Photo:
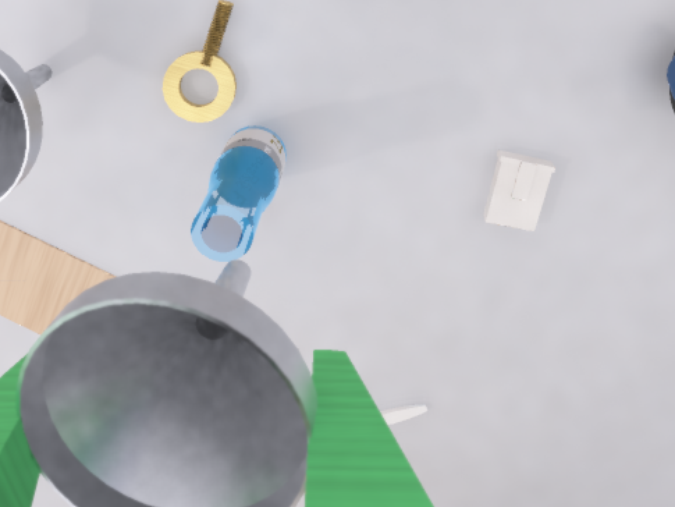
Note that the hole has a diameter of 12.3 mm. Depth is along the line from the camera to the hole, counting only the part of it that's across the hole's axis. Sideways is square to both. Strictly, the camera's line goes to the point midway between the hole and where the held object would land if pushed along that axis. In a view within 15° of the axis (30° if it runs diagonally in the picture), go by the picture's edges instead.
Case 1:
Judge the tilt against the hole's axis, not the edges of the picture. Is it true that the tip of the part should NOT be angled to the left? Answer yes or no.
no
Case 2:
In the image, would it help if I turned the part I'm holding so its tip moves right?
No
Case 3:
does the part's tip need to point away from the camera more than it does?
no
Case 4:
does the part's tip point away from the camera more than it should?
yes
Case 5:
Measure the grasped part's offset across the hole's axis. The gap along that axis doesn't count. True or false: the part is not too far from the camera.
True
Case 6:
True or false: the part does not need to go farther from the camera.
False
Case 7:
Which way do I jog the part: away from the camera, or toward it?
away
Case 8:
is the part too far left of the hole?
no
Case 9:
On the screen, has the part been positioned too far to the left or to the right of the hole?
It has been positioned too far to the right.
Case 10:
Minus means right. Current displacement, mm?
-8 mm
